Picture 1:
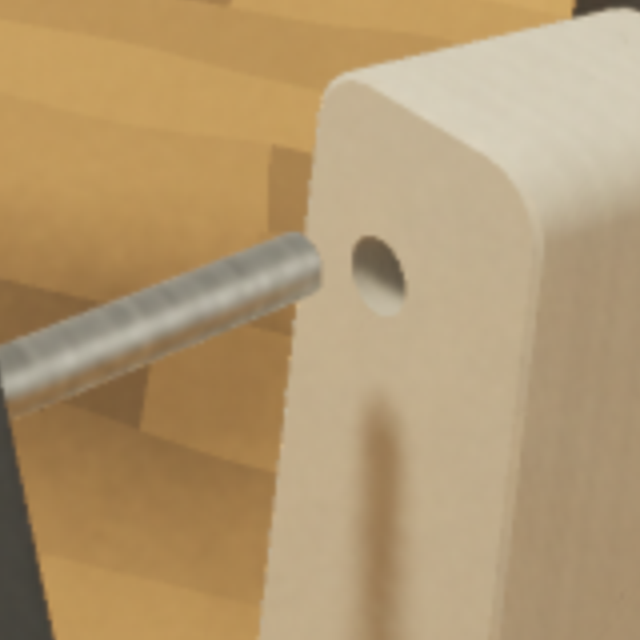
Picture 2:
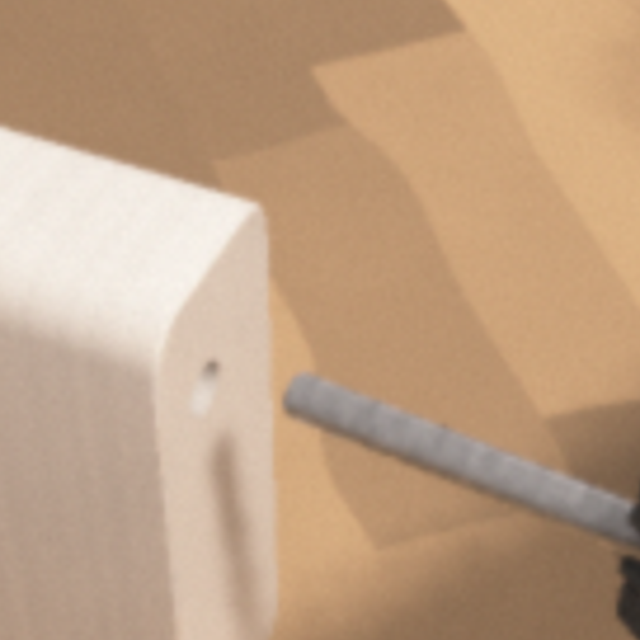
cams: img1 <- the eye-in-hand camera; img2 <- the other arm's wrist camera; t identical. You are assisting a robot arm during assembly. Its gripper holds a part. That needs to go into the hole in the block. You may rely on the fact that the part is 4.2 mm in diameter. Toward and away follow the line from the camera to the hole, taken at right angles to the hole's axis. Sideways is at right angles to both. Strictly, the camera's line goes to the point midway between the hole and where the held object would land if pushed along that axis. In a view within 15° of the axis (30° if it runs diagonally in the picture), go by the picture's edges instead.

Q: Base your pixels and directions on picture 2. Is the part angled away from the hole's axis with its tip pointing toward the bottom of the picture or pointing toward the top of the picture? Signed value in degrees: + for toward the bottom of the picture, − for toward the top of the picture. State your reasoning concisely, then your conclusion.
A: Tip at (290, 391)
30 mm back along its center line: (625, 525)
If it were straight, that would be at (630, 506)
The difference has a component of 19.7 px toward the bottom of the picture
At about 12.43 px/mm, that's 19.7 / 12.43 = 1.6 mm
Its tail end leans asin(1.6 / 30) = 3° that way, so its tip points toward the top of the picture
So: -3
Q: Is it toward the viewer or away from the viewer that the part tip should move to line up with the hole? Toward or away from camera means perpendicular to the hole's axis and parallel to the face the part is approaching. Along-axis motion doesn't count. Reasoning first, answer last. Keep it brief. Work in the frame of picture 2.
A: Picture 2: tip at (290, 391), hole at (205, 389)
Picture 1: tip at (307, 260), hole at (378, 275)
Let g be the gap along the axis, d the offset away from picture 2's camera, and s the offset downward in picture 2
s ≈ -2.1 mm
In picture 2 it looks 7.0 mm out along the axis: 0.94 g + 0.34 d = 7.0
In picture 1 it looks -2.2 mm across the axis (down is positive): 1.0 d + 0.01 s = -2.2
Solving: g = 8.2 mm, d = -2.2 mm
So: away
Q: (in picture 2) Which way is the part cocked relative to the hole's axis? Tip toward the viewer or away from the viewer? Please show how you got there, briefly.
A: If it were straight, the part would be seen about 73° from end-on
It's seen about 76° from end-on
Its tail end leans 76 - 73 = 3° away from the viewer, so its tip points toward the viewer
So: toward
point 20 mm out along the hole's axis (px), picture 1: (178, 339)
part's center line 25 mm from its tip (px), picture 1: (33, 371)
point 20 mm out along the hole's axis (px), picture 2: (415, 460)
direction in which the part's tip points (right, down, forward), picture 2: [-0.88, -0.35, 0.31]
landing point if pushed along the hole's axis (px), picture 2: (205, 363)
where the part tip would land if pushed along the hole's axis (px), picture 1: (385, 236)
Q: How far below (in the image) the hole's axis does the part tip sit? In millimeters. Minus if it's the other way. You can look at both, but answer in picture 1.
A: -2.2
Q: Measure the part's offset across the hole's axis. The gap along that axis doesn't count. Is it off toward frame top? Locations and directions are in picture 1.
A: Yes
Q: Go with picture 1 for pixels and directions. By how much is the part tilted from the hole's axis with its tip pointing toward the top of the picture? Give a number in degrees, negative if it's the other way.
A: 3
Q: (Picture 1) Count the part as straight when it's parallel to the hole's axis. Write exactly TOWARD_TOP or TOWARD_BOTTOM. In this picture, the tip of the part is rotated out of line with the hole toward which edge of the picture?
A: TOWARD_TOP
